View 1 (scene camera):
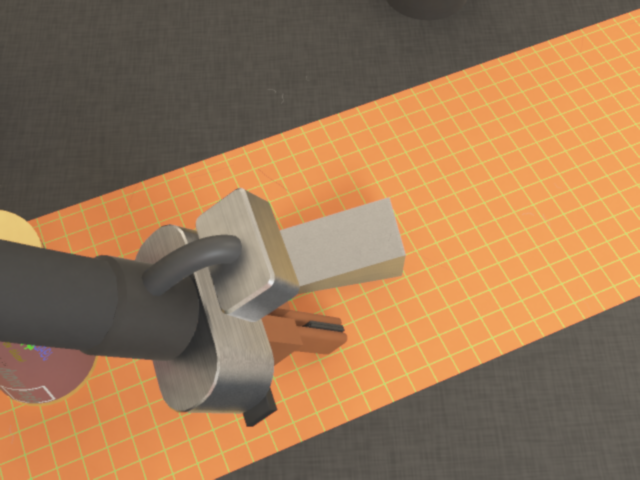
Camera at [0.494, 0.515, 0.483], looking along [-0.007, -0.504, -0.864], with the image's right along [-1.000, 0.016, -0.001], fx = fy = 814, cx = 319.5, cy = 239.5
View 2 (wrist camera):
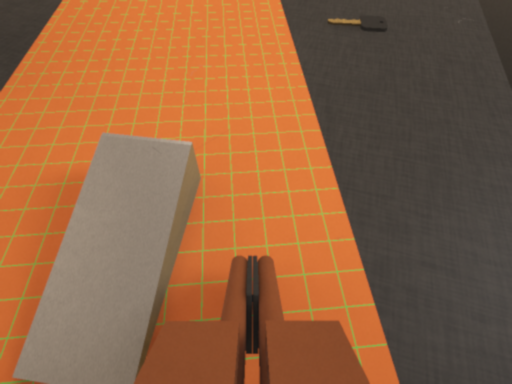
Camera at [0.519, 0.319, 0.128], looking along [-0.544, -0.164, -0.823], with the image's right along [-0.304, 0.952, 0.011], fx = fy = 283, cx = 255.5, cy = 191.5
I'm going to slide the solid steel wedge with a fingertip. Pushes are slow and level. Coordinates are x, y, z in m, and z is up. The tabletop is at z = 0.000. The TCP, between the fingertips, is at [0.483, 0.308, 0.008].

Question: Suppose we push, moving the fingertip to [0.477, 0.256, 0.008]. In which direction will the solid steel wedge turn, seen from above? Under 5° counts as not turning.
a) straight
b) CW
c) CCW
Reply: a

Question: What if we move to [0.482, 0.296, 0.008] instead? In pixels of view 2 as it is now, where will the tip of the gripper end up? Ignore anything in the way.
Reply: [228, 267]

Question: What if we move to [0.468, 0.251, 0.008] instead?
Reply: [152, 214]

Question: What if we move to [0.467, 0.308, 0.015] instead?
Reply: [263, 239]
